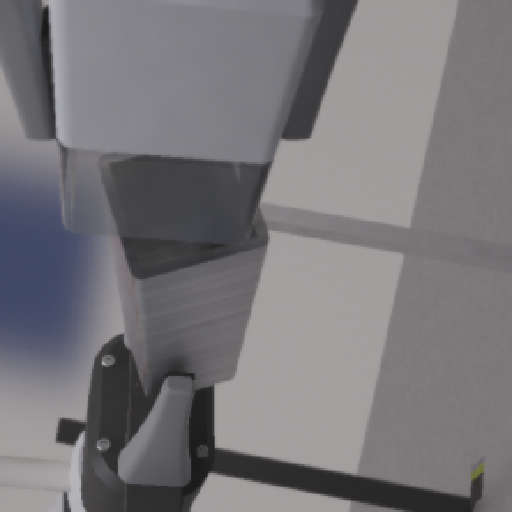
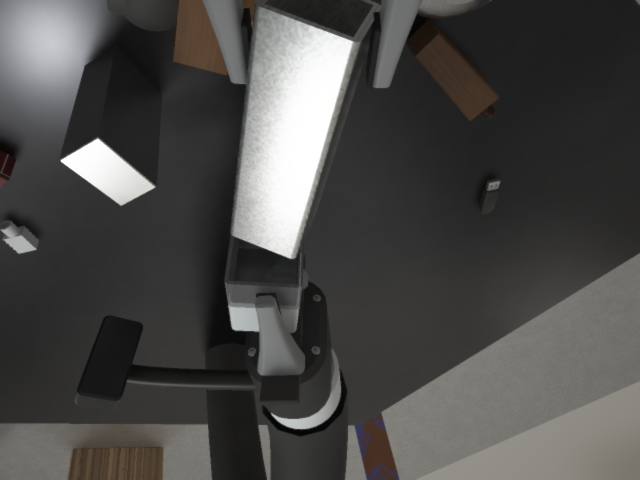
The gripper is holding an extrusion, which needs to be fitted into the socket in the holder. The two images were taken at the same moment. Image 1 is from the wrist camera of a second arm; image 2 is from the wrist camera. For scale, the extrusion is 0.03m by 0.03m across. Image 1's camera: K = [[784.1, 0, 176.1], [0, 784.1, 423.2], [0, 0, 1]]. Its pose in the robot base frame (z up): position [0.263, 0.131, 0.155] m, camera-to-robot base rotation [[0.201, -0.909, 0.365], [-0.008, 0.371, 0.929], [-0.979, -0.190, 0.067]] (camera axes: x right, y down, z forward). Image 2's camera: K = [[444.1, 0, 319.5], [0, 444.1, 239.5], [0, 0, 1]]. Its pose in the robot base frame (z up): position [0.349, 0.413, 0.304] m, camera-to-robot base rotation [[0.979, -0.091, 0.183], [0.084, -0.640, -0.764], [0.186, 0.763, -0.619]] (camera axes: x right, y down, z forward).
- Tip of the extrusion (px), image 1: [182, 199]
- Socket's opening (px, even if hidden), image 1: [158, 162]
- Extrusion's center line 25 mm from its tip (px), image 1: [181, 253]
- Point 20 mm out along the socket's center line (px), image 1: [151, 224]
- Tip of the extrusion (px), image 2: [274, 223]
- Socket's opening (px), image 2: [266, 253]
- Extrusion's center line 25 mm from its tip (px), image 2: [283, 182]
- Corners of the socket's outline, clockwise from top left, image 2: [236, 223], [301, 227], [299, 284], [228, 280]
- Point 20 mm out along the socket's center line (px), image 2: [266, 227]
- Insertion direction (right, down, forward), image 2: [-0.10, 0.57, 0.82]
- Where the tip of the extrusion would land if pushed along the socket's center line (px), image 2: [273, 242]
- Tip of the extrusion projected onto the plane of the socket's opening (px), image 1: [190, 151]
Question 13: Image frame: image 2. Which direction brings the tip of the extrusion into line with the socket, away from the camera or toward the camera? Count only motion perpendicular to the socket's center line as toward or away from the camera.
Toward
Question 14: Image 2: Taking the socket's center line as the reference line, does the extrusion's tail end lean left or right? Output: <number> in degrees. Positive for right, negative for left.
7
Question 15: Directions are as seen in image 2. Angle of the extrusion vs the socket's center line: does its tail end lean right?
Yes
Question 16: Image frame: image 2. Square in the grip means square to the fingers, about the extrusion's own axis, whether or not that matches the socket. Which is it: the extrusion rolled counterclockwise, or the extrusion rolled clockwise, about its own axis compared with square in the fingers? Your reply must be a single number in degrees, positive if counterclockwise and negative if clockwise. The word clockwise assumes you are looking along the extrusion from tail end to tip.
-17
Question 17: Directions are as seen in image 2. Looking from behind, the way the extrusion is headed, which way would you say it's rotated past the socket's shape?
Clockwise.
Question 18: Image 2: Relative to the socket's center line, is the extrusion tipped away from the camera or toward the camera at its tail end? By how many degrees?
5 degrees away
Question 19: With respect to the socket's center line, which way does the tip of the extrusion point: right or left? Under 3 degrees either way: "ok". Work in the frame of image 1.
Left
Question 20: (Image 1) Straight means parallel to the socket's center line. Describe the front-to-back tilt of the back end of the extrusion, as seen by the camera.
Leaning away from the camera
